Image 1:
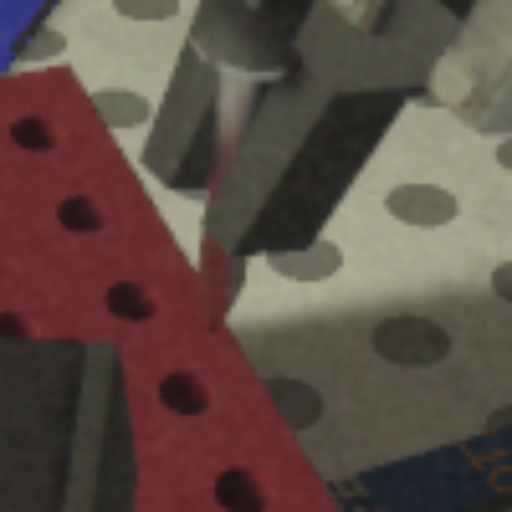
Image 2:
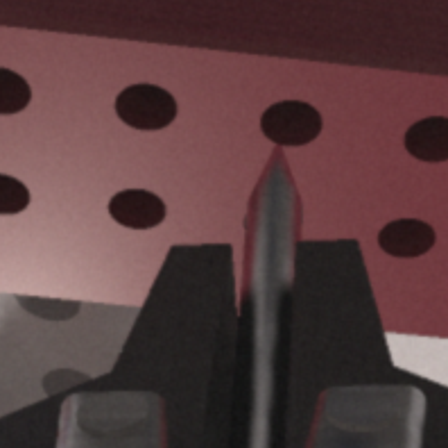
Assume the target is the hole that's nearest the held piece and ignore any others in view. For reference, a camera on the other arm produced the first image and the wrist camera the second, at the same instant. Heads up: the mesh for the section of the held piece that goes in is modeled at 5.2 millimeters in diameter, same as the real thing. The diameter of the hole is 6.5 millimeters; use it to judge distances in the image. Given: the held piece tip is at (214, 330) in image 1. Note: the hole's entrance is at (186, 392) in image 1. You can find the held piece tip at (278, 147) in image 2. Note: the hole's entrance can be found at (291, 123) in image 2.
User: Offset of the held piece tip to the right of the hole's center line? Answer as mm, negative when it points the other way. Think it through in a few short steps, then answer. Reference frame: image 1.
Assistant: Tip at (214, 330), hole at (186, 392)
Gap along the axis ≈ 7.4 mm
Pushed straight in, it lands at (207, 374)
Its miss has a component of 18.3 px to the right
Scale that way ≈ 8.91 px/mm
Offset = 18.3 / 8.91 = 2.1 mm
Final answer: 2.1
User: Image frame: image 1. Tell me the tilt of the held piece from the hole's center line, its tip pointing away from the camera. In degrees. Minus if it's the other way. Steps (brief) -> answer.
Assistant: If it were straight, the held piece would be seen about 43° from end-on
It's seen about 44° from end-on
Its rear end leans 44 - 43 = 1° further from the camera, so its tip points nearer to the camera
Final answer: -1
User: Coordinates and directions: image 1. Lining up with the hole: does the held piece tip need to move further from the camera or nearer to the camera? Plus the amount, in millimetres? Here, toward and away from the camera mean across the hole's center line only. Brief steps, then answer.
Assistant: Image 1: tip at (214, 330), hole at (186, 392)
Image 2: tip at (278, 147), hole at (291, 123)
Let g be the gap along the axis, d the offset away from image 1's camera, and s the offset to the right in image 1
s ≈ 2.1 mm
In image 1 it looks 7.2 mm out along the axis: 0.66 g + 0.75 d - 0.01 s = 7.2
In image 2 it looks 2.3 mm out along the axis: 0.67 g - 0.46 d - 0.59 s = 2.3
Solving: g = 7.4 mm, d = 3.1 mm
Final answer: 3.1 mm nearer
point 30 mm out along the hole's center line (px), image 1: (213, 198)
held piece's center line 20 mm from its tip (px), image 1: (231, 196)
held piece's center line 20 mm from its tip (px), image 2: (269, 309)
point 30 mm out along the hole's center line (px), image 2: (287, 360)
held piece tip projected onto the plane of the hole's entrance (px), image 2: (279, 97)
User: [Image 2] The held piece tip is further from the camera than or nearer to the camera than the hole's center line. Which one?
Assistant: nearer
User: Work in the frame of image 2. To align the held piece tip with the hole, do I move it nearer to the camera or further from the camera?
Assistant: further
